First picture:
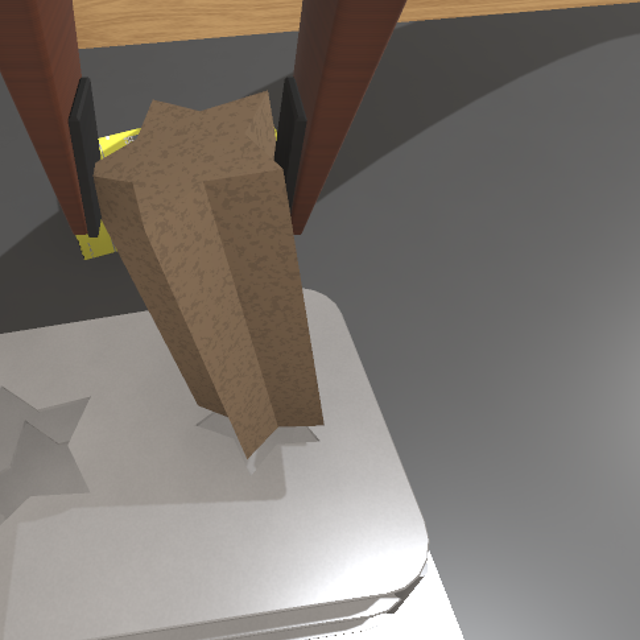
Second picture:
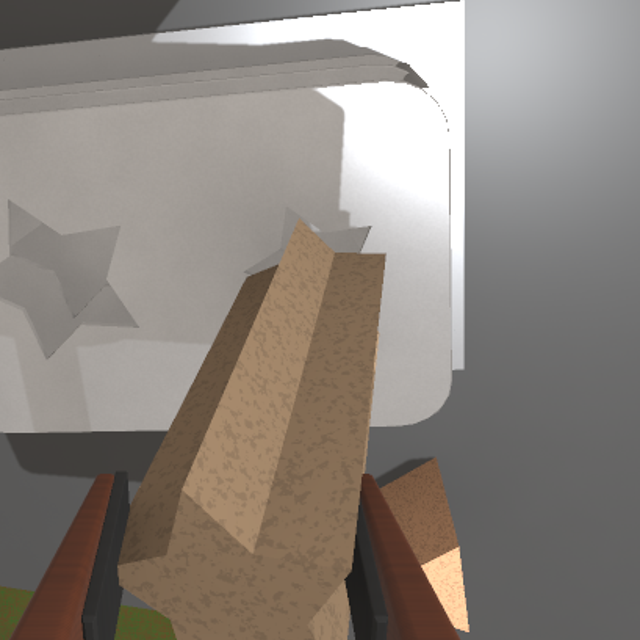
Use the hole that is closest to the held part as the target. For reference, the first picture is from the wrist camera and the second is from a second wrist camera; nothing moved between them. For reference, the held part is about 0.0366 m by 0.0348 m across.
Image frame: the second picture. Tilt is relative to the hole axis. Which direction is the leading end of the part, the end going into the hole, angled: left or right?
right
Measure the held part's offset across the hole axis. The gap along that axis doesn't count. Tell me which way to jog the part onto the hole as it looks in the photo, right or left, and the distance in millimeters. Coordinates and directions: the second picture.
Left, 1.3 millimeters
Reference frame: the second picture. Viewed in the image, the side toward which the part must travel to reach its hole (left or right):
Left
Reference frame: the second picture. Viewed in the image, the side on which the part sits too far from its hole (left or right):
Right
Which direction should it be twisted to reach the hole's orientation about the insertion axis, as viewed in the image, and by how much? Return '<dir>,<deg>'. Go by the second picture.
counterclockwise,6.5
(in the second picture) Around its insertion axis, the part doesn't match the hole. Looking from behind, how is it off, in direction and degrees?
Clockwise by 6.5°
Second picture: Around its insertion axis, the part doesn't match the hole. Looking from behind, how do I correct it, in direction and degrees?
Counter-clockwise by 6.5°
